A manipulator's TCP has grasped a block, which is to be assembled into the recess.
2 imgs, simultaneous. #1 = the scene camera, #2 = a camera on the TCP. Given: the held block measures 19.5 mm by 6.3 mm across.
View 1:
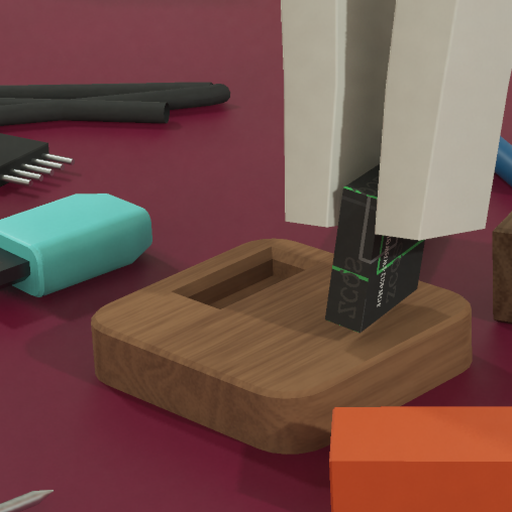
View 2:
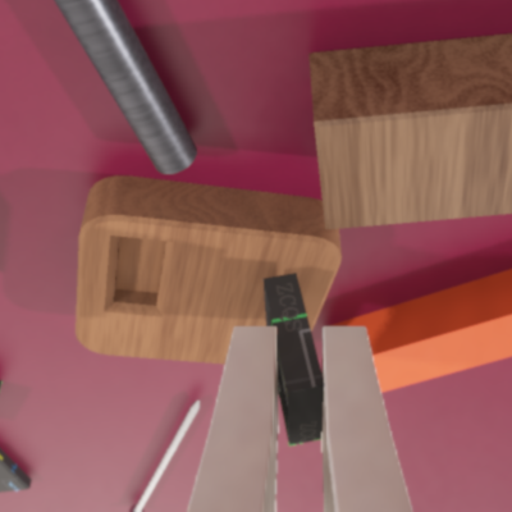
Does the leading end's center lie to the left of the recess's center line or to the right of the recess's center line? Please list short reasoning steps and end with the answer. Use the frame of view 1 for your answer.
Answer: Leading end at (371, 304), recess at (246, 277)
Gap along the axis ≈ 2.8 mm
Pushed straight in, it lands at (372, 320)
Its miss has a component of 123.4 px right
Scale that way ≈ 6.07 px/mm
Offset = 123.4 / 6.07 = 20.3 mm
Answer: right
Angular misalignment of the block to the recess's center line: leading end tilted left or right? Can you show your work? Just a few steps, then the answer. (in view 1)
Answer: Leading end at (371, 304)
10 mm back along its center line: (380, 249)
If it were straight, that would be at (369, 247)
The difference has a component of 9.8 px right
At about 6.37 px/mm, that's 9.8 / 6.37 = 1.5 mm
Its tail end leans asin(1.5 / 10) = 9° that way, so its leading end points left
Answer: left
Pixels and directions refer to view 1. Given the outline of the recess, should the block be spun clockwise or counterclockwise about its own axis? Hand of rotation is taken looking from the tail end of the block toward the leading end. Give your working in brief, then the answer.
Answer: Across its leading end, its midline runs from (354, 298) to (389, 311)
Matched to the recess, that would run from (356, 296) to (386, 312)
So it's rolled about 13° counterclockwise
Answer: clockwise
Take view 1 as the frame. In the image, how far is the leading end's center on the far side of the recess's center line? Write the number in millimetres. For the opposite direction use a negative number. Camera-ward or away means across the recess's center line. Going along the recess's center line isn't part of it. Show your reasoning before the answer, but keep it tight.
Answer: View 1: leading end at (371, 304), recess at (246, 277)
View 2: leading end at (280, 305), recess at (138, 278)
Let g be the gap along the axis, d the offset away from view 1's camera, and s the offset to the right in view 1
s ≈ 20.3 mm
In view 1 it looks -5.4 mm out along the axis: 0.92 g + 0.4 d - 0.01 s = -5.4
In view 2 it looks 2.3 mm out along the axis: 0.82 g - 0.41 d - 0.4 s = 2.3
Solving: g = 2.9 mm, d = -19.6 mm
Answer: -19.6
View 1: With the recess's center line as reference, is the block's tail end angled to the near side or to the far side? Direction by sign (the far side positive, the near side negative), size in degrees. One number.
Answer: -4
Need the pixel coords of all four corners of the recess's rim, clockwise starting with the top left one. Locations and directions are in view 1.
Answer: (183, 291), (271, 251), (309, 263), (220, 304)
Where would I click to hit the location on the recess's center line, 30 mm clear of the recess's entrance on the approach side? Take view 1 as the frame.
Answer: (237, 111)
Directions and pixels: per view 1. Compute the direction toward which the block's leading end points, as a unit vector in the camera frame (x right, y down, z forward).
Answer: [-0.06, 0.90, 0.43]
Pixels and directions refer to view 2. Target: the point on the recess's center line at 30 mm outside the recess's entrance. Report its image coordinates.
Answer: (116, 431)
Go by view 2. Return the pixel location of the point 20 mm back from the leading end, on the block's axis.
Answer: (302, 398)
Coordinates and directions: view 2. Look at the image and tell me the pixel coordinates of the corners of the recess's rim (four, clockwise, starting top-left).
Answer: (118, 241), (166, 246), (155, 312), (112, 308)
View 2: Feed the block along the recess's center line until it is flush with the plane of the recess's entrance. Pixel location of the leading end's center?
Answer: (280, 293)
